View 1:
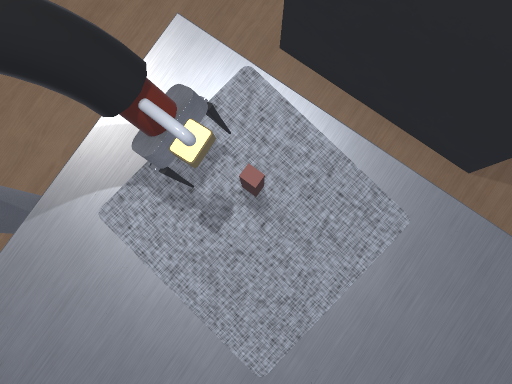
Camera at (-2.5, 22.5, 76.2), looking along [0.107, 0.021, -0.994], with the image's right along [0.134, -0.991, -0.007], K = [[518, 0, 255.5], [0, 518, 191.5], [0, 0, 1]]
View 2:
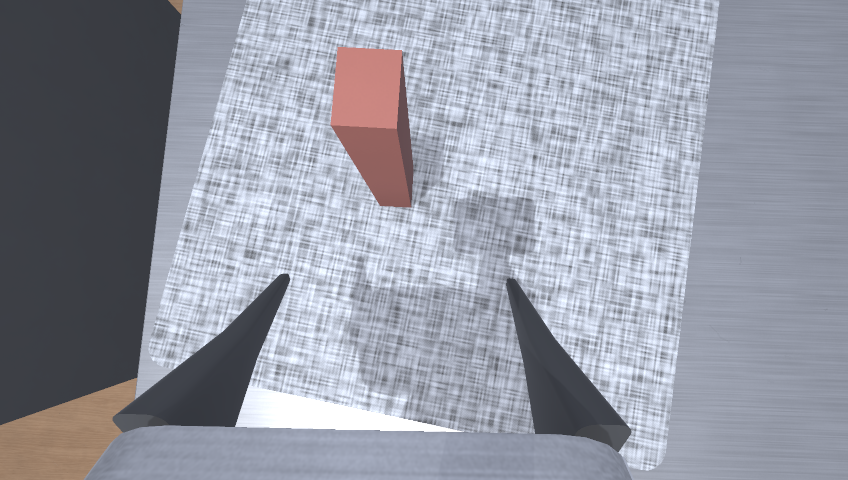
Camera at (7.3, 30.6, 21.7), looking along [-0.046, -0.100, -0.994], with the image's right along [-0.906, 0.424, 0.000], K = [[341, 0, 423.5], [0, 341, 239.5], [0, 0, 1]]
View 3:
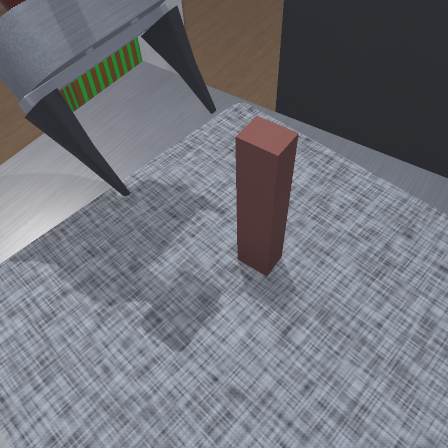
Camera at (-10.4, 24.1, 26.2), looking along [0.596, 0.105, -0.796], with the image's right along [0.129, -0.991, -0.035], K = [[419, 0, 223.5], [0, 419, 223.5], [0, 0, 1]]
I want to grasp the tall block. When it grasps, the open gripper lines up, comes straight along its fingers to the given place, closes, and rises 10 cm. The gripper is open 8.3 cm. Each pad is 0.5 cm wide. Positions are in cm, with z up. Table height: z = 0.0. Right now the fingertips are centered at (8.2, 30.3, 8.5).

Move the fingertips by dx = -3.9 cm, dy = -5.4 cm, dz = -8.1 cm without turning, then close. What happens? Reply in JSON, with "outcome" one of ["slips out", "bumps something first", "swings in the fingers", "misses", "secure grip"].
{"outcome": "secure grip"}
